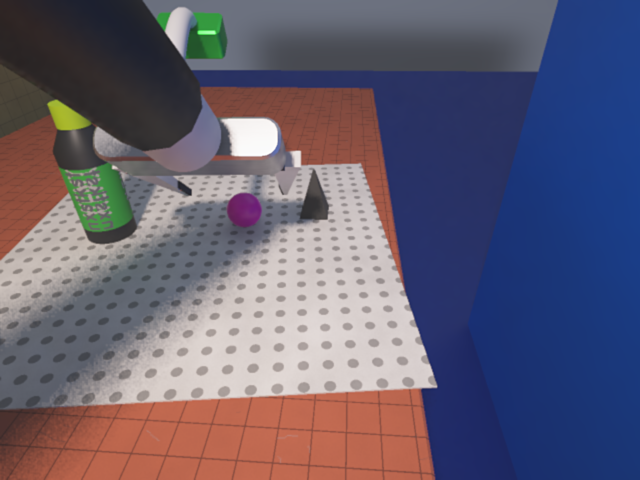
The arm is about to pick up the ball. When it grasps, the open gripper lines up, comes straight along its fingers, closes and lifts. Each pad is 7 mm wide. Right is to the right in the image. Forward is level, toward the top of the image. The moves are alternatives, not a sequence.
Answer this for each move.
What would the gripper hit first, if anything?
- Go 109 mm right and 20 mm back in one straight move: The ball
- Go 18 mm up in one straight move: Nothing
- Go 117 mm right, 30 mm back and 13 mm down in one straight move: The ball
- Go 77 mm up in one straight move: Nothing
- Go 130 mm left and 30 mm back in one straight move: The ball
